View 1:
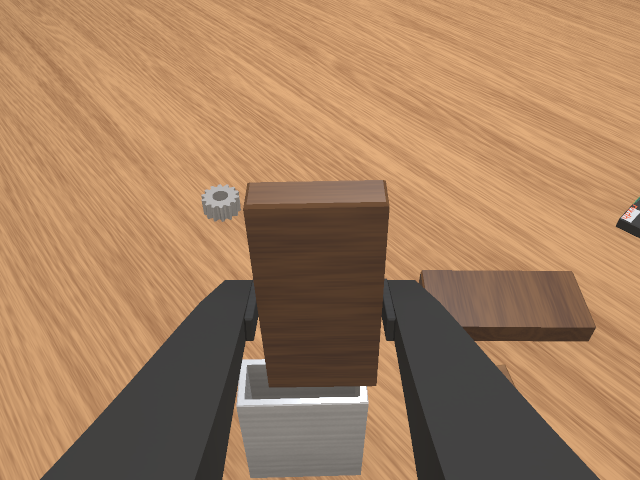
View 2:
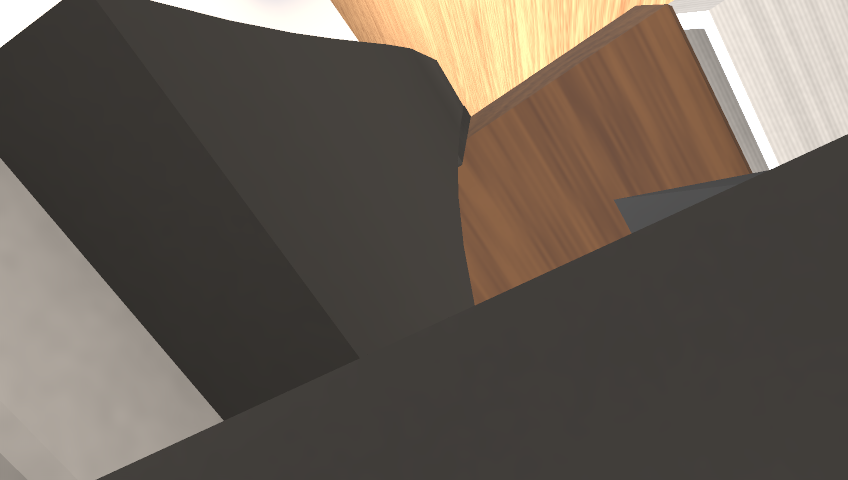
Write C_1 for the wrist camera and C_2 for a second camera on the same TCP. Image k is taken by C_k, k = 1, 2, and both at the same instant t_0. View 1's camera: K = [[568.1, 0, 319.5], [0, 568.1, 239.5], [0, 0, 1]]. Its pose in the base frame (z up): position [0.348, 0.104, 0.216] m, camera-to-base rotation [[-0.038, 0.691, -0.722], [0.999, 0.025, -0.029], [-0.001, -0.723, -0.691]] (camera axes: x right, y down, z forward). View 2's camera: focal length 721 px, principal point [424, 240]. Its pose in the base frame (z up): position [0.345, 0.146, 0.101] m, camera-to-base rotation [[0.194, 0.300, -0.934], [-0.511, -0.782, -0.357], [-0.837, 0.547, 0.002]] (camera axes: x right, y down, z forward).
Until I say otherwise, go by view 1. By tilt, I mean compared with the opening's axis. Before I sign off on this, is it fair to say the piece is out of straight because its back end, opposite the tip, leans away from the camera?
Yes
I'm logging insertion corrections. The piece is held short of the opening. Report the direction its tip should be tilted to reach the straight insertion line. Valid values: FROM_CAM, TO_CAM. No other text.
FROM_CAM
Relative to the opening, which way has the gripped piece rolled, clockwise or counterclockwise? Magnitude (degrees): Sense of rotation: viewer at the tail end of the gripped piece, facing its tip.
1.6° clockwise
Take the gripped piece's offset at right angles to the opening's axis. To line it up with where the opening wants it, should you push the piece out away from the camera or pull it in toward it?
Pull in
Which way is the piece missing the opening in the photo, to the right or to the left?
It's missing it to the right.
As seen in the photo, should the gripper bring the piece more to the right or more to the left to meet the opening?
It should bring it more to the left.
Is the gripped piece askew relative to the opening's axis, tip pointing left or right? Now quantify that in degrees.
1.2° right
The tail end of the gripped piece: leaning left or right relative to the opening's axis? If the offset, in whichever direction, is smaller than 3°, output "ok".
ok
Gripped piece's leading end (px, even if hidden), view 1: [322, 374]
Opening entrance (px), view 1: [302, 380]
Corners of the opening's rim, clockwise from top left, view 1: [246, 364], [357, 362], [360, 396], [244, 399]
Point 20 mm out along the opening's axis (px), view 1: [300, 344]
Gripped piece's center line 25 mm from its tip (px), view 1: [320, 325]
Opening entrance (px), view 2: [730, 136]
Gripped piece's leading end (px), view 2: [704, 101]
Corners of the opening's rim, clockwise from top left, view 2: [659, 31], [704, 28], [803, 242], [752, 223]
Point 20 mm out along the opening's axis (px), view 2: [623, 206]
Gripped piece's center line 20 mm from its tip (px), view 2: [595, 173]
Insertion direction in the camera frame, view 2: [0.84, -0.55, 0.00]
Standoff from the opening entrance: 1 mm
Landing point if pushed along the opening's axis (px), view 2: [708, 98]
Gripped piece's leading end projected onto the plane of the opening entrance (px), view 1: [322, 375]
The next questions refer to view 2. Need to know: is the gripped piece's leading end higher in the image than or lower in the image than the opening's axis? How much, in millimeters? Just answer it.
7 mm higher
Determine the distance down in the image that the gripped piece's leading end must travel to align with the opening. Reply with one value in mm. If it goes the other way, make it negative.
7
